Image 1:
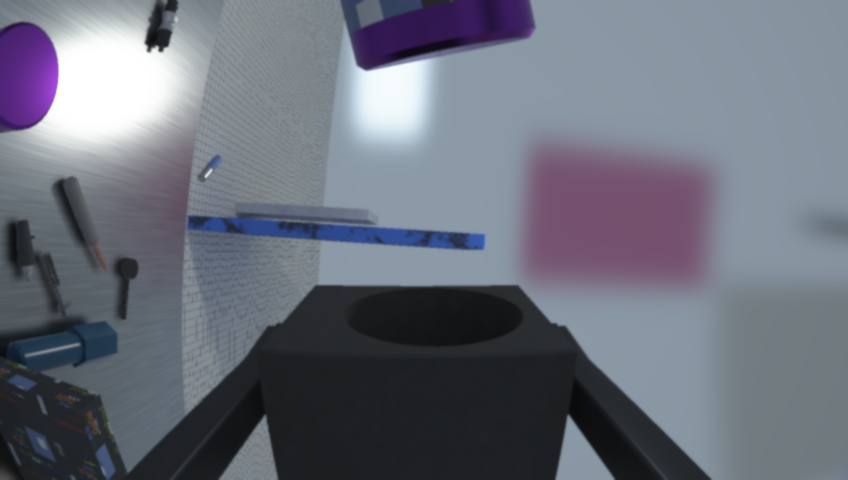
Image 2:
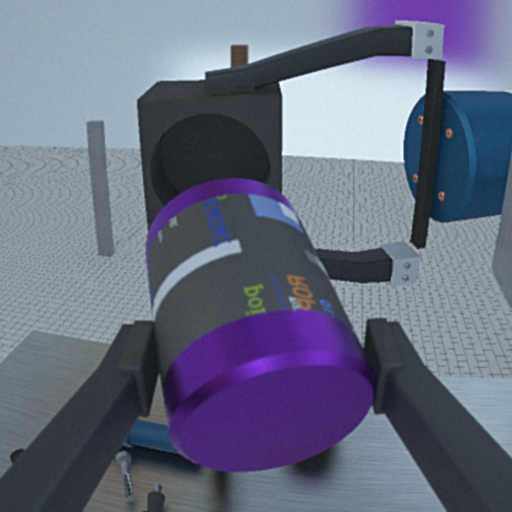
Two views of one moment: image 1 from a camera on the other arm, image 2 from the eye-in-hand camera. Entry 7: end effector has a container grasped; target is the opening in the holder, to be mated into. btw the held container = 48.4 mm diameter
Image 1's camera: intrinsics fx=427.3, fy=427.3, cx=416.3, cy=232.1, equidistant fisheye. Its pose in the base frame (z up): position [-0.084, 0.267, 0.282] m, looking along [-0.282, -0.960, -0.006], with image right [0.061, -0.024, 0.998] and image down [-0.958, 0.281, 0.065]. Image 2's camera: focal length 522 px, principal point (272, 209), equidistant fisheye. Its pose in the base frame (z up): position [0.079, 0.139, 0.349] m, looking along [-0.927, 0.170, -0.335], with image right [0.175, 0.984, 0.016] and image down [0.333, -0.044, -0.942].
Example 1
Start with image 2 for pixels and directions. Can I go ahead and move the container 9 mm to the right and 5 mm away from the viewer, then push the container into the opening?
Not yet. That move goes the wrong way. Swing the container's back end 15 degrees to the left and 10 degrees toward the viewer, pivoting on its leading end. Move the container 9 mm to the left and 5 mm away from the viewer. Then guide it straight in.
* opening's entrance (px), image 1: (433, 311)
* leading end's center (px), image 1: (447, 52)
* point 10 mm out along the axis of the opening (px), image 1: (433, 279)
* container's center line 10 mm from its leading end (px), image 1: (439, 17)
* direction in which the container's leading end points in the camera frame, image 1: [0.22, 0.91, 0.35]
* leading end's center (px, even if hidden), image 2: (223, 241)
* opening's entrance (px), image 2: (209, 173)
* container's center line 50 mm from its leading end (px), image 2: (262, 371)
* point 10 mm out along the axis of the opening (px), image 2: (208, 180)
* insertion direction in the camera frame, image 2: [-0.03, -0.39, 0.92]
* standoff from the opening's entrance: 73 mm
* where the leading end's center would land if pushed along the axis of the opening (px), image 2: (233, 166)
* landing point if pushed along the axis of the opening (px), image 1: (446, 323)

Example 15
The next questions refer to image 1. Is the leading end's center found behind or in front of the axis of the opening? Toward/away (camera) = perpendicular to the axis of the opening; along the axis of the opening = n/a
in front

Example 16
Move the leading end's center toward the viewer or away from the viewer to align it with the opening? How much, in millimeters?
away, 10 mm
